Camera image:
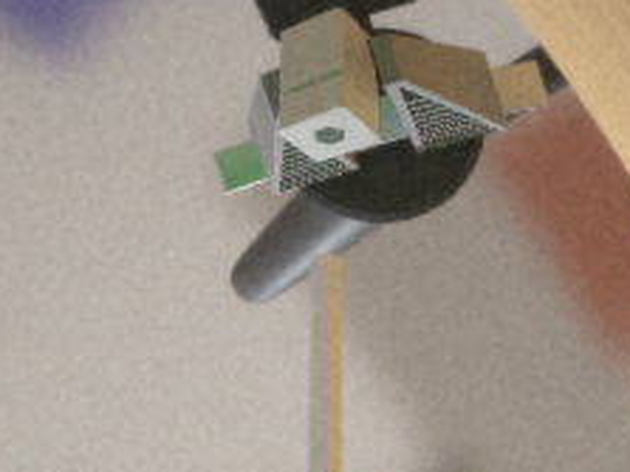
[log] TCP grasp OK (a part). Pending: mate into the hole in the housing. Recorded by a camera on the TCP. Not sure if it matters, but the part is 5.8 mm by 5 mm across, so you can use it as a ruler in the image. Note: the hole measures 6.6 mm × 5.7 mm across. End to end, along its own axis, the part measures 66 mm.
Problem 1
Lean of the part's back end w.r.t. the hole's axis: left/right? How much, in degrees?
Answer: 1° left
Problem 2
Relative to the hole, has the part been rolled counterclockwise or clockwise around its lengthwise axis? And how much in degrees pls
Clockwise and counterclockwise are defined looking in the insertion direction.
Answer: Hard to tell from this view: probably between 46° clockwise and 6° clockwise. I'd look again from closer, or from another side.
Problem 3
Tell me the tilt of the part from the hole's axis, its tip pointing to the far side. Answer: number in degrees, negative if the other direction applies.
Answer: 2
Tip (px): (325, 258)
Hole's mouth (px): (329, 135)
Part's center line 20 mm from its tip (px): (325, 363)
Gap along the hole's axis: 26.7 mm
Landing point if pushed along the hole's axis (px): (323, 137)
